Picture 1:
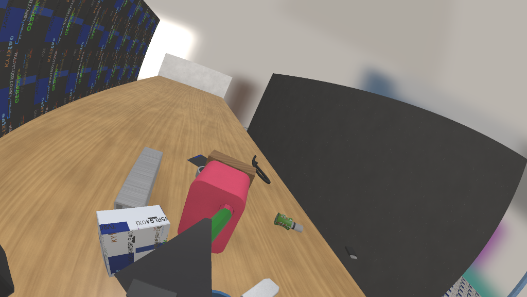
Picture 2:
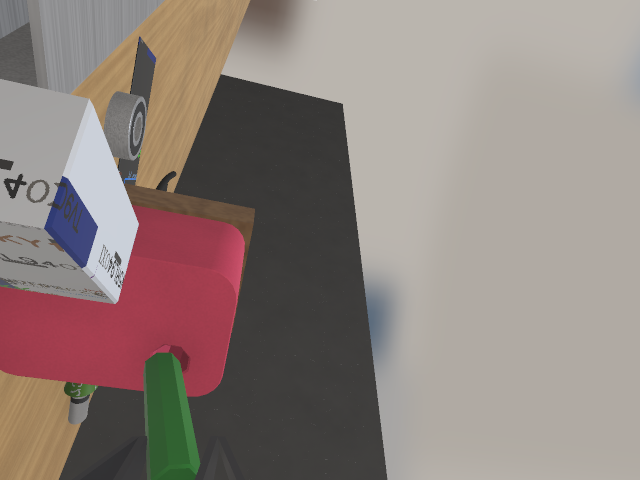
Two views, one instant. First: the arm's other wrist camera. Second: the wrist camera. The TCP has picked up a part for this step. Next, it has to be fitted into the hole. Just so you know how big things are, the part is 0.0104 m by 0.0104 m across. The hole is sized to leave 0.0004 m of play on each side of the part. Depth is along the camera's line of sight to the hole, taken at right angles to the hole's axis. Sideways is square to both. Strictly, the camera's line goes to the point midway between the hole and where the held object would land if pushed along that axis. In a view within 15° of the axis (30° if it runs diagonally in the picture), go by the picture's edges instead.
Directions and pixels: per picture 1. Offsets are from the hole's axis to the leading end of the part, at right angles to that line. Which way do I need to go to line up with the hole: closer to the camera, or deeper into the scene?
Closer to the camera.

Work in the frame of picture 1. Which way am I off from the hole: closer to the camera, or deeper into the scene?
Deeper into the scene.

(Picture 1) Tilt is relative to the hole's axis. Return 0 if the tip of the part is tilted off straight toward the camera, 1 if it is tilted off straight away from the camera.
1

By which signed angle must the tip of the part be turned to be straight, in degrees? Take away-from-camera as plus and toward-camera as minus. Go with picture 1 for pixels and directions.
-14°

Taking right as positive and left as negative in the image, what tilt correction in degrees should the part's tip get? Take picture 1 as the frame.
-9°
